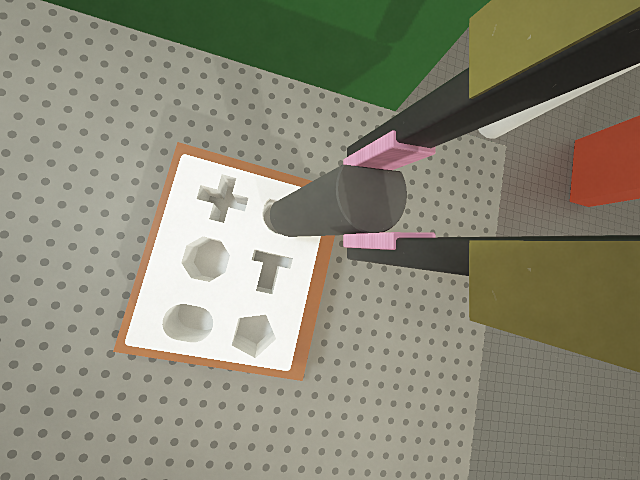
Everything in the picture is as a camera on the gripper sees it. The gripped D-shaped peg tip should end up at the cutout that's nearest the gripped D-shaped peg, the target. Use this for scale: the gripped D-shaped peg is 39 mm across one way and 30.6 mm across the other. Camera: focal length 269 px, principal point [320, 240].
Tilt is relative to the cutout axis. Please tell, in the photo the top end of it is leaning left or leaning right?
right

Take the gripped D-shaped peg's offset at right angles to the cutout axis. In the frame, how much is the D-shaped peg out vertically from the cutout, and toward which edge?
3.4 mm, toward the bottom edge

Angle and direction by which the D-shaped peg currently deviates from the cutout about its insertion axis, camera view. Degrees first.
14° counterclockwise

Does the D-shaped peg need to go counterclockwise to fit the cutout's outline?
No

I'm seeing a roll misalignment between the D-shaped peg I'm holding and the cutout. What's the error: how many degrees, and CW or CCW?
14° CCW

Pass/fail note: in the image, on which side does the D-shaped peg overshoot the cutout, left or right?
Right

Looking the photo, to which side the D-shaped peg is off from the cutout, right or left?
Right

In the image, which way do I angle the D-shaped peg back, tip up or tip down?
Tip down
